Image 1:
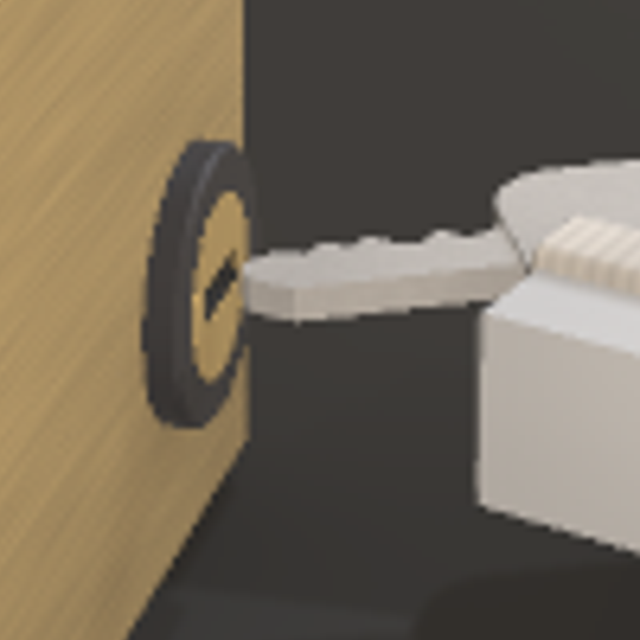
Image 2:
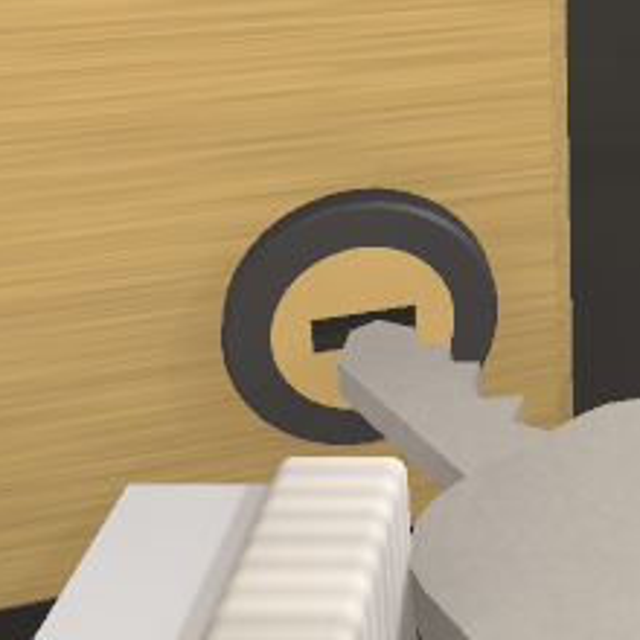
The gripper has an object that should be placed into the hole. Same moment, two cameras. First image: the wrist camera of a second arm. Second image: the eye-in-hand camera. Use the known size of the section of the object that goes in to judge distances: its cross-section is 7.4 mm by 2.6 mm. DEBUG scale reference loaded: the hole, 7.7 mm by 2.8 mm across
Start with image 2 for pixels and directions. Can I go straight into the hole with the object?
Not yet. Swing the object's back end 26° to the left, pivoting on its tip. Then slide it straight in.
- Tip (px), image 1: (243, 287)
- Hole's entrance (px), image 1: (219, 285)
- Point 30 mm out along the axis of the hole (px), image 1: (632, 331)
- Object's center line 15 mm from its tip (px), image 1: (449, 264)
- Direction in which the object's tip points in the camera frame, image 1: [-0.98, 0.07, -0.20]
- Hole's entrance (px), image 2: (364, 328)
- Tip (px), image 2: (365, 341)
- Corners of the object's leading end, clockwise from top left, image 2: (350, 331), (377, 319), (380, 350), (352, 362)
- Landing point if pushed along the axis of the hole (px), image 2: (364, 328)
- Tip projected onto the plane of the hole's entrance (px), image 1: (219, 284)
